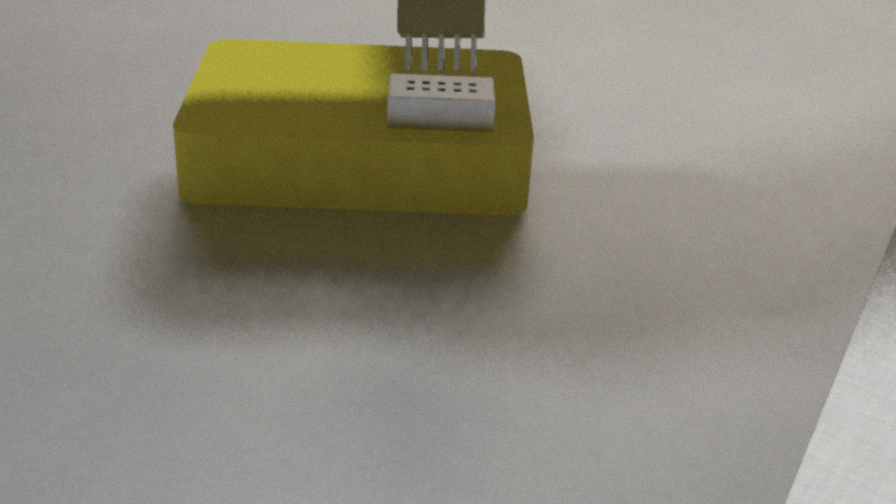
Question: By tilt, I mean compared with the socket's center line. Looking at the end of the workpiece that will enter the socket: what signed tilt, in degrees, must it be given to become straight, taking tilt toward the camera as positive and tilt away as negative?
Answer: -29°

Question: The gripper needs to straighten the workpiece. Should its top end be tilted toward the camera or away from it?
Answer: toward

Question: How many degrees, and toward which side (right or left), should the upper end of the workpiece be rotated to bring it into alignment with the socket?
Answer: 2° to the right

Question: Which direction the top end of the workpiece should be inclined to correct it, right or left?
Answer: It should be inclined to the right.

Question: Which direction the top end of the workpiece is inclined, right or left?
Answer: It is inclined to the left.

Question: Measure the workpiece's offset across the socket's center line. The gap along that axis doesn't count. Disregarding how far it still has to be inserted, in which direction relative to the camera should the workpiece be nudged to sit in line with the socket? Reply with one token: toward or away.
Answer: away

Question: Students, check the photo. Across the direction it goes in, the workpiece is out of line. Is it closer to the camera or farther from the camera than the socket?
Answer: Closer
